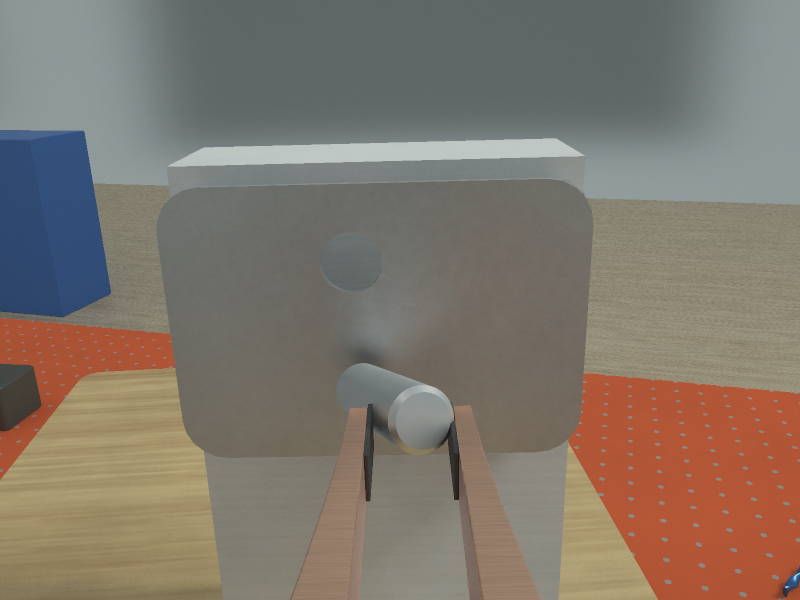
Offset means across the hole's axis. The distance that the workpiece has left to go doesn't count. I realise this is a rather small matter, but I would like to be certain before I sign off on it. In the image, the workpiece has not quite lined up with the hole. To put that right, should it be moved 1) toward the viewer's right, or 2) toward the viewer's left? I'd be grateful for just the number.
2

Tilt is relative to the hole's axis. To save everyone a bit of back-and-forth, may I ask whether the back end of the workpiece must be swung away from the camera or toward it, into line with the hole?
Away

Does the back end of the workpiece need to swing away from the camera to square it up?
Yes

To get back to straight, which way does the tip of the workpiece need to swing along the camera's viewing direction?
Toward the camera

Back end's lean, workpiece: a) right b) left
a

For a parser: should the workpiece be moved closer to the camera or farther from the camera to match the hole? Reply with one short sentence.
It should be moved closer to the camera.

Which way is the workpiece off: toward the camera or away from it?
Away from the camera, 26.9 mm.
